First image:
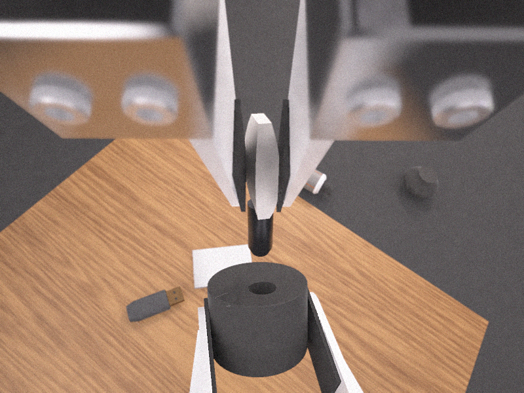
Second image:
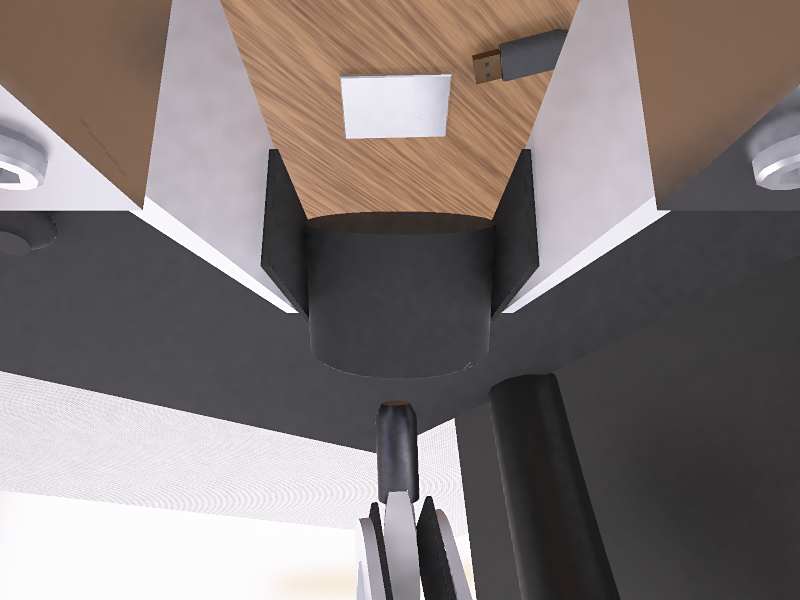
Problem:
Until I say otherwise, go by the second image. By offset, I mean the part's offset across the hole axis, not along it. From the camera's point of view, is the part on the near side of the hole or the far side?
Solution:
The far side.
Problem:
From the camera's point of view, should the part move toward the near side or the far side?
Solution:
Toward the near side.
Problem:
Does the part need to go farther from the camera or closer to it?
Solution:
Closer to the camera, by 3.3 mm.
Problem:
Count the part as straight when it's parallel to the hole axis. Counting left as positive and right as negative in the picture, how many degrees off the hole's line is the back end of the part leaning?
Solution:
-2°
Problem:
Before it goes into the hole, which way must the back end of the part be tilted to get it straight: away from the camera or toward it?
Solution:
The back end must be tilted 18° away from the camera.
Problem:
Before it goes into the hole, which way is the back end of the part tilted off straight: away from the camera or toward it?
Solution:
The back end is tilted 18° toward the camera.
